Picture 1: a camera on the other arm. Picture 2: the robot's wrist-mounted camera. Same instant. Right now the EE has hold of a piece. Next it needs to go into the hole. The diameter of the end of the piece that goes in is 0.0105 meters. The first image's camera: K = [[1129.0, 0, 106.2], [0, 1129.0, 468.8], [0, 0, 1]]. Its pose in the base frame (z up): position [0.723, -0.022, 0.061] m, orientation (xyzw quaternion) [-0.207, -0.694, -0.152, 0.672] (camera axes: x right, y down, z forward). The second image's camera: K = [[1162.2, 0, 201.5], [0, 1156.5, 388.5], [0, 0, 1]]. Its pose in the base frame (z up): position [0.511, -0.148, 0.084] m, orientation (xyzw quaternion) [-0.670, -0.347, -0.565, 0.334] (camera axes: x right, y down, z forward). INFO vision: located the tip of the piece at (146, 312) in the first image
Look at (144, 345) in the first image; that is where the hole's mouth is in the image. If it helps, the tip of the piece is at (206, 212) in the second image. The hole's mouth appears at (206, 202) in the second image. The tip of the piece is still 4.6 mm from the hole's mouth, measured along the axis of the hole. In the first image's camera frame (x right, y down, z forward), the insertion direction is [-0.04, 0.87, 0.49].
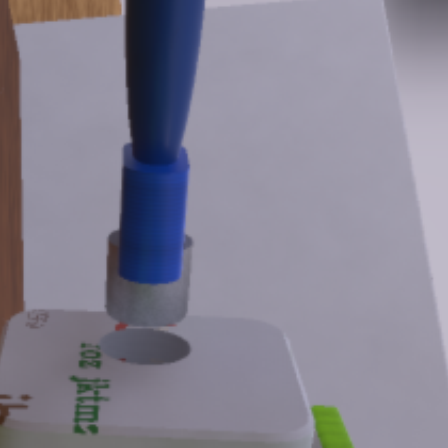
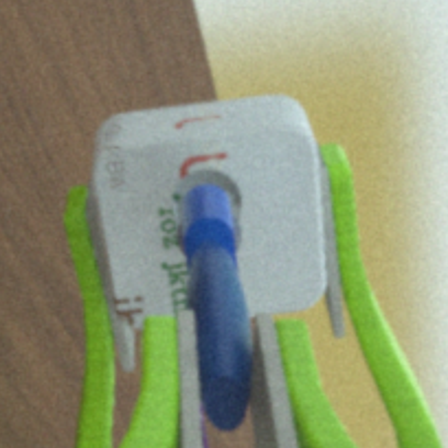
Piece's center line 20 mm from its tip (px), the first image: (155, 153)
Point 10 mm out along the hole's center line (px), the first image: (149, 271)
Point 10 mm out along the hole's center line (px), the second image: (209, 225)
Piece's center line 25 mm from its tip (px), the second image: (213, 279)
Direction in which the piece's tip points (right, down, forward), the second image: [-0.03, -0.52, 0.85]
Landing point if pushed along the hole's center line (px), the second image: (205, 202)
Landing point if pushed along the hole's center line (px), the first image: (143, 345)

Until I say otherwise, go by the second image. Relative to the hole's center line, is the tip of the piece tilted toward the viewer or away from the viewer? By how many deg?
0 degrees

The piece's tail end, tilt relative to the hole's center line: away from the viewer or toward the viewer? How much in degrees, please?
0 degrees
